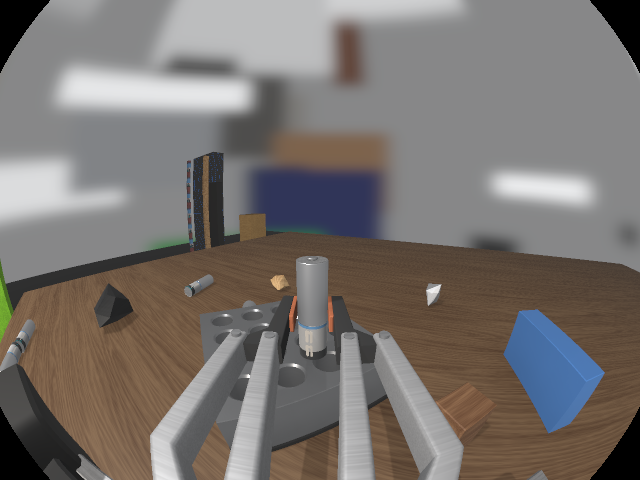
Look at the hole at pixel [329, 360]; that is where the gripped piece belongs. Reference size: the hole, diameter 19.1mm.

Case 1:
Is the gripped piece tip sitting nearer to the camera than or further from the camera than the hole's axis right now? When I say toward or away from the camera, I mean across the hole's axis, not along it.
Further
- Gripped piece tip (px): [313, 351]
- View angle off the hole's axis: 49 deg
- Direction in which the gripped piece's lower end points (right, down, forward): [0.00, 0.98, 0.17]
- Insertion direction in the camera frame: [0.00, 0.98, 0.17]
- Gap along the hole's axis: 2.7 mm
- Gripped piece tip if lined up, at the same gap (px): [329, 357]
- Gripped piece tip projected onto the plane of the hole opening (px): [313, 354]
